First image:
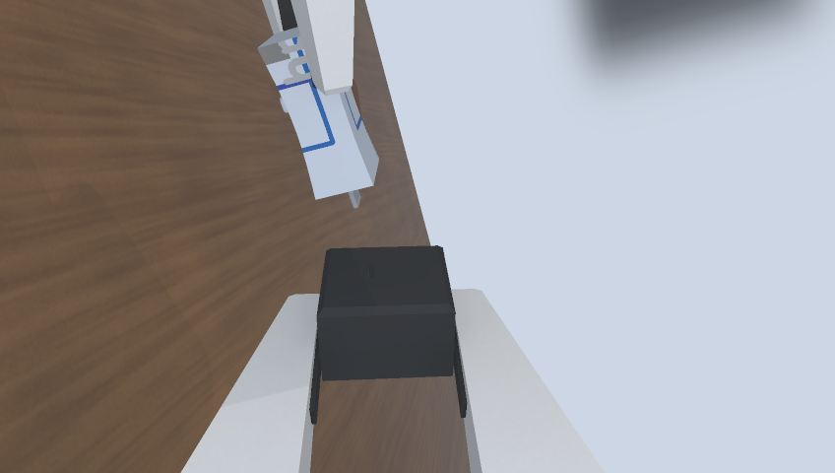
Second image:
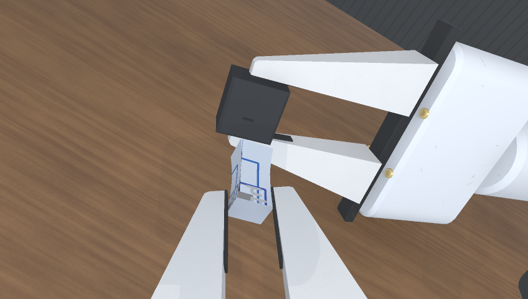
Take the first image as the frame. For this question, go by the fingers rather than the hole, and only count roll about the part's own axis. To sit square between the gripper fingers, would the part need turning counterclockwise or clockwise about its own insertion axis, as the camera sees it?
Counterclockwise

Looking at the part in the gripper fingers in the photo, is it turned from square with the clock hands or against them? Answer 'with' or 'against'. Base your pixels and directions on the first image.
with

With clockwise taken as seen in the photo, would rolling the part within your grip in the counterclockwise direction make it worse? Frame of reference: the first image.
No

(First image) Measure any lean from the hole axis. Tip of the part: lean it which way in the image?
Left

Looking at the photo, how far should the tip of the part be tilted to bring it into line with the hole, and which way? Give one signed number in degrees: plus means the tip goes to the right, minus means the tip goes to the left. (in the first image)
-15°

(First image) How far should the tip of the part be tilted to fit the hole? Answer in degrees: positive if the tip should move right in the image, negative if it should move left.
-15°

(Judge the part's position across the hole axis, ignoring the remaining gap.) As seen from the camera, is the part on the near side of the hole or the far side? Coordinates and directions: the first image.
near

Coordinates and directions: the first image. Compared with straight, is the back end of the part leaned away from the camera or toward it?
Away from the camera

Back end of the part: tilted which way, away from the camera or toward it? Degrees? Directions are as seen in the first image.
Away from the camera, 2°

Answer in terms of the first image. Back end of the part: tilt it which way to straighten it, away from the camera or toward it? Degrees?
Toward the camera, 2°

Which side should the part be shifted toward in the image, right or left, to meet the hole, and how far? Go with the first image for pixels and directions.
Right, 2.0 mm

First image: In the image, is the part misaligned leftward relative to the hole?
Yes
